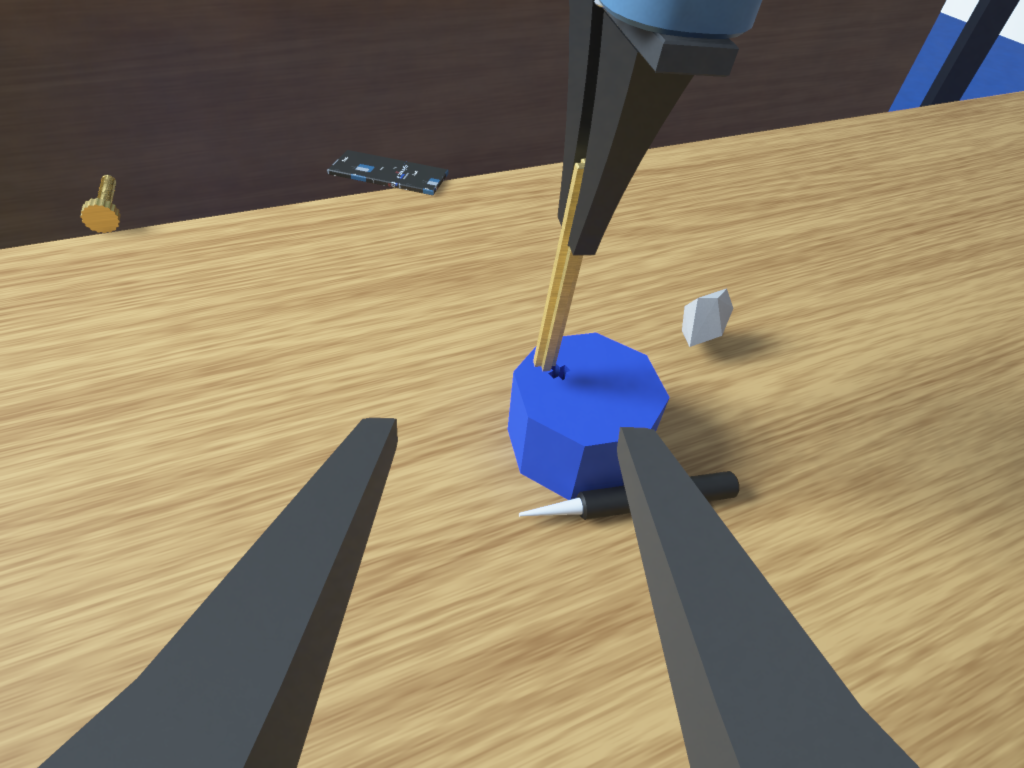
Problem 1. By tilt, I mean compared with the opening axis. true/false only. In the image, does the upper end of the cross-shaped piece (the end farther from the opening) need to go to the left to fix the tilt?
true
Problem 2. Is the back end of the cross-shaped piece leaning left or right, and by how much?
Right, 3°
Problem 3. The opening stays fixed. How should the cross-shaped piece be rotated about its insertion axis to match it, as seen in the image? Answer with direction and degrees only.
counterclockwise 26 degrees
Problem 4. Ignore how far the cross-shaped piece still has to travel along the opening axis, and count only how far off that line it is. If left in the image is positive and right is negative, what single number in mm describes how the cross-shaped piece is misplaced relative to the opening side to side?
+7 mm
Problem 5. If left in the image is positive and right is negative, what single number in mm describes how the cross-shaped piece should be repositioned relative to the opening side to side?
-7 mm
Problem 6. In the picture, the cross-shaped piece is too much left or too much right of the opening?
Too much left
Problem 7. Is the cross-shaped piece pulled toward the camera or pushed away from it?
pulled
